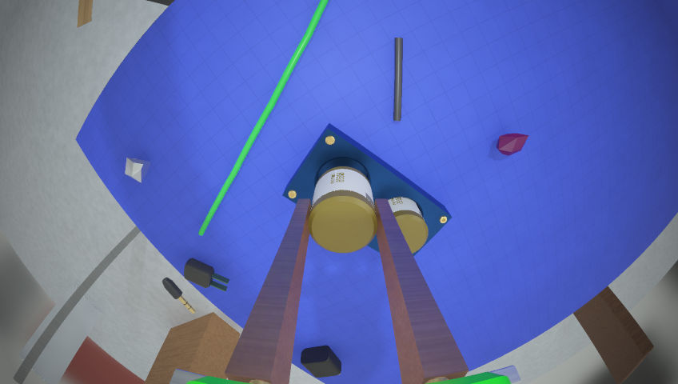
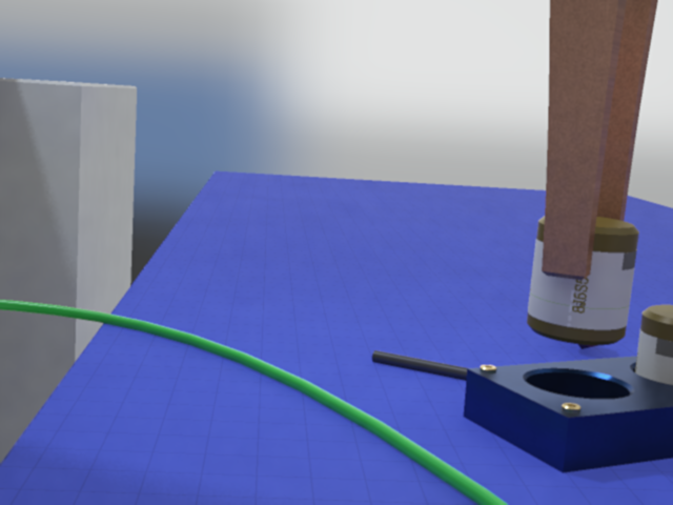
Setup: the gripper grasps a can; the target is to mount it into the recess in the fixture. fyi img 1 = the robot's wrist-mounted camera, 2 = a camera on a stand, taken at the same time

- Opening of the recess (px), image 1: (342, 183)
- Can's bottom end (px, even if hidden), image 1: (343, 191)
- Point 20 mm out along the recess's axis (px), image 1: (342, 197)
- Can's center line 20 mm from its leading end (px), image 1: (342, 207)
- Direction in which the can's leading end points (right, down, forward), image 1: [0.02, -0.45, 0.89]
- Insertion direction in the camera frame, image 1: [0.01, -0.43, 0.90]
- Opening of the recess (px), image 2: (577, 382)
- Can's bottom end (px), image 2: (574, 333)
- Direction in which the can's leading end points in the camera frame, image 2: [-0.08, 0.98, 0.18]
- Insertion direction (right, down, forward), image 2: [-0.06, 0.99, 0.15]
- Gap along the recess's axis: 18 mm
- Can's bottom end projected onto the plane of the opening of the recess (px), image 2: (569, 381)
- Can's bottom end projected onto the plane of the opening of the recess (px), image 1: (342, 180)
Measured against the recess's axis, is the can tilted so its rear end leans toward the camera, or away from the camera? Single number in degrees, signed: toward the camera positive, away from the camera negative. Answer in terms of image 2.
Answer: 1
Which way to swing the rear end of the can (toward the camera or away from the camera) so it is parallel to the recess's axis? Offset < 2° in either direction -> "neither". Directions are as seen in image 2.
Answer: neither
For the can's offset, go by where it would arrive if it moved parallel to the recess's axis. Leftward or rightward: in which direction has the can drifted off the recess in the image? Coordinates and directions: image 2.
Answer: Leftward
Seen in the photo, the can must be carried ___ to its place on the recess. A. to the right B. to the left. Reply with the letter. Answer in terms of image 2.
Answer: A
